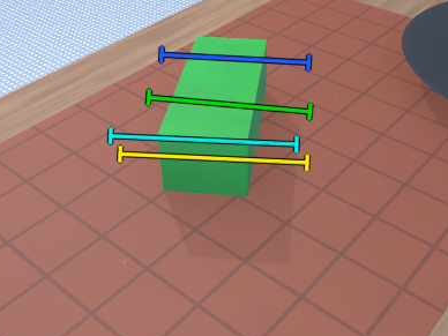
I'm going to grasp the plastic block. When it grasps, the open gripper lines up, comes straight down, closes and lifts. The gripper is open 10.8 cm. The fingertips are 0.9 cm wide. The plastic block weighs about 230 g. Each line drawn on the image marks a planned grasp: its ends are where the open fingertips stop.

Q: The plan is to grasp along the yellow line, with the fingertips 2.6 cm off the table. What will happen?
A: It's held firmly, and lifts cleanly.
